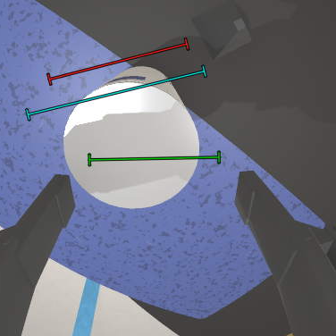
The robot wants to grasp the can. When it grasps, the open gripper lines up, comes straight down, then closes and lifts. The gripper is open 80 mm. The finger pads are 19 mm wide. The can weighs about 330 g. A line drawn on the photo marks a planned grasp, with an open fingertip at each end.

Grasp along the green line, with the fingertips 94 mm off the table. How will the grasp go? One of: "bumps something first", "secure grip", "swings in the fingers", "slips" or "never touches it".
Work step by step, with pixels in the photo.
Open fingertips: (89, 159) and (218, 157)
Way in: a finger hits the can at (76, 180).
Answer: bumps something first
